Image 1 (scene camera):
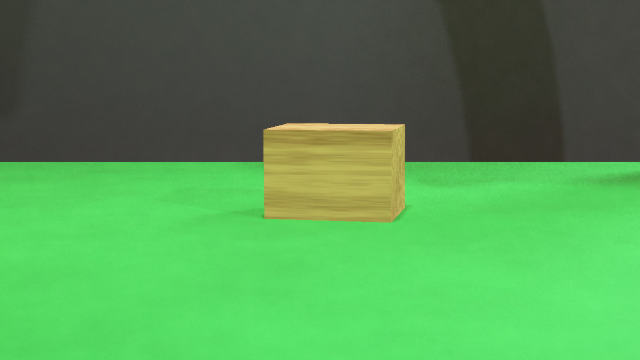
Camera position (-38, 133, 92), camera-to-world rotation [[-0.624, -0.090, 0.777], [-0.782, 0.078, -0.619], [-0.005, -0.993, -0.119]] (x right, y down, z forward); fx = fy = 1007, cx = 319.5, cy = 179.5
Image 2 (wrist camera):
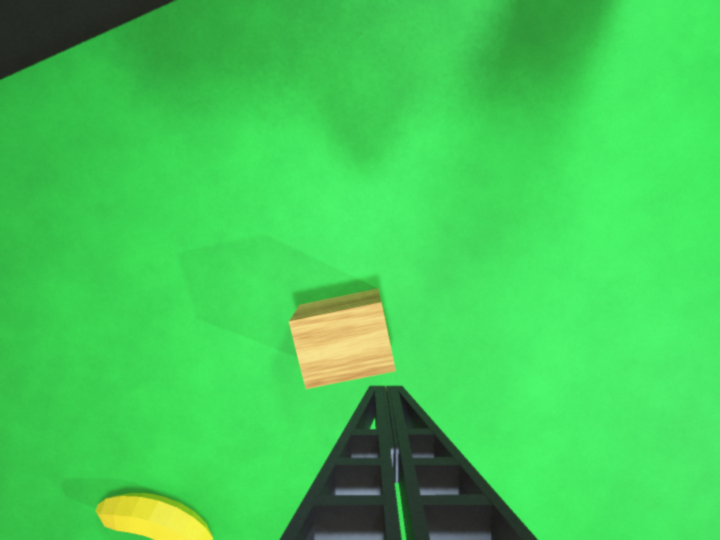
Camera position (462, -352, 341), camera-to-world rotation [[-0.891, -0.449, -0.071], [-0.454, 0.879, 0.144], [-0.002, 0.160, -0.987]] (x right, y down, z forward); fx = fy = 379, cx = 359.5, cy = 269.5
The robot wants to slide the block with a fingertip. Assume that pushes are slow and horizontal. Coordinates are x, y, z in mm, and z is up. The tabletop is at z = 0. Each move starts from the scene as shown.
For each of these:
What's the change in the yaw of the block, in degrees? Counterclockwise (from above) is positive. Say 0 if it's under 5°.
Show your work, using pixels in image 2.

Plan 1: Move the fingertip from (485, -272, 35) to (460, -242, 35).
Center of mass: (344, 335)
Path: (291, 283) to (302, 328)
Looking along the push, its line passes 32 mm right of the center of mass.
Pushing on the right turns it counterclockwise.
Answer: 17

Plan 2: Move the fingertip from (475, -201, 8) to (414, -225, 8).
Center of mass: (344, 335)
Path: (273, 349) to (344, 356)
Looking along the push, its line passes 26 mm right of the center of mass.
Pushing on the right turns it counterclockwise.
Answer: 42

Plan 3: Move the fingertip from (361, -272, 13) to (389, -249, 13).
Center of mass: (344, 335)
Path: (419, 340) to (380, 348)
Looking along the push, its line passes 23 mm left of the center of mass.
Pushing on the left turns it clockwise.
Answer: -18

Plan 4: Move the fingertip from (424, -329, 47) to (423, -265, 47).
Center of mass: (344, 335)
Path: (390, 257) to (354, 328)
Looking along the push, its line passes 3 mm left of the center of mass.
The fingertip meets that side 38° from head-on, so it slides along it, and the force ends up left of the center of mass.
That turns it clockwise.
Answer: -12

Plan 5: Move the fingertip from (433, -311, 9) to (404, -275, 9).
Center of mass: (344, 335)
Path: (368, 266) to (378, 314)
Looking along the push, its line passes 33 mm left of the center of mass.
Pushing on the left turns it clockwise.
Answer: -25
